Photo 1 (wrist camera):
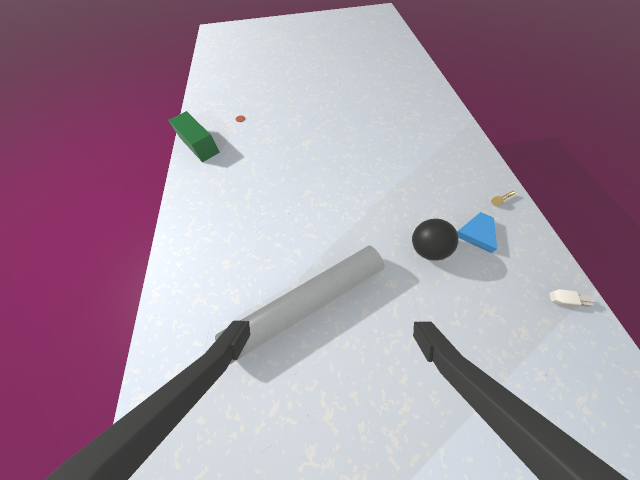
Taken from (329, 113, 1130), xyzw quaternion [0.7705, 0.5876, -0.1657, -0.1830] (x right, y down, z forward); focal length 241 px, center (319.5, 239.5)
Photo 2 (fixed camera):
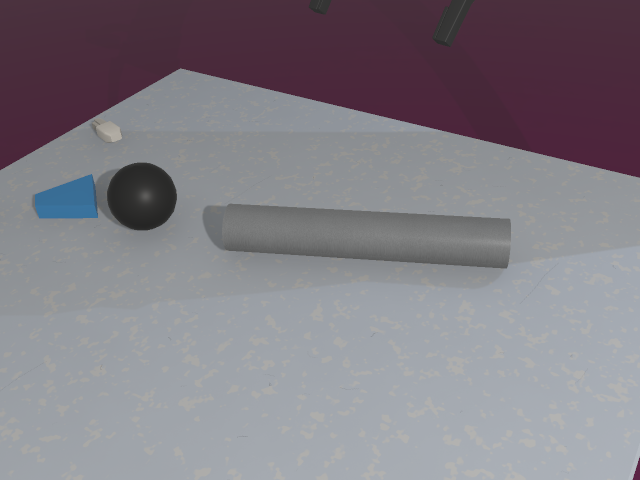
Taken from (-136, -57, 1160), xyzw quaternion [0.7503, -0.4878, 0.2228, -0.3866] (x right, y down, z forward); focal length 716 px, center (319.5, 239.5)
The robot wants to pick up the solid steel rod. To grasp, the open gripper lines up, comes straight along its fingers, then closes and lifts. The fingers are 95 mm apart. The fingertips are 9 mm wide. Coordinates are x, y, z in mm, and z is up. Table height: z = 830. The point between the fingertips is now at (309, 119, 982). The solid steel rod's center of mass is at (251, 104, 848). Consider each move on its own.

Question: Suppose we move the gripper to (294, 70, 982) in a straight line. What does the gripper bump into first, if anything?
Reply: Nothing

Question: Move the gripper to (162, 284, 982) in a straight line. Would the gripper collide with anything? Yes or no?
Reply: No

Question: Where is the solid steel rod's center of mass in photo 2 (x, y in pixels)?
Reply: (364, 235)
